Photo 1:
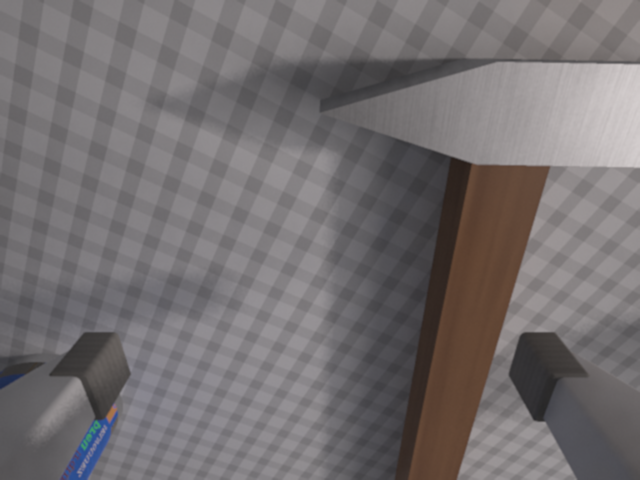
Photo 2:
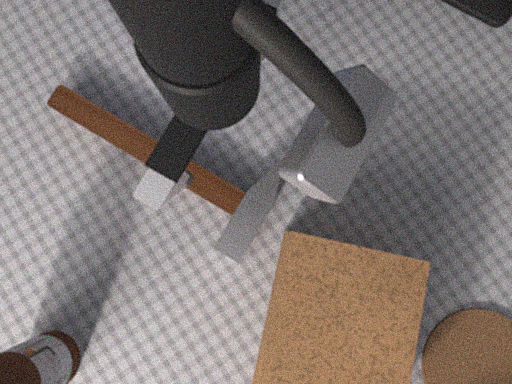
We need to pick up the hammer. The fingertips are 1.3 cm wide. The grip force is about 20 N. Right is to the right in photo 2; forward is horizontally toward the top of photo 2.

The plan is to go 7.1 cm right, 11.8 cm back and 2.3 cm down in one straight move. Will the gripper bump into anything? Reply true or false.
true
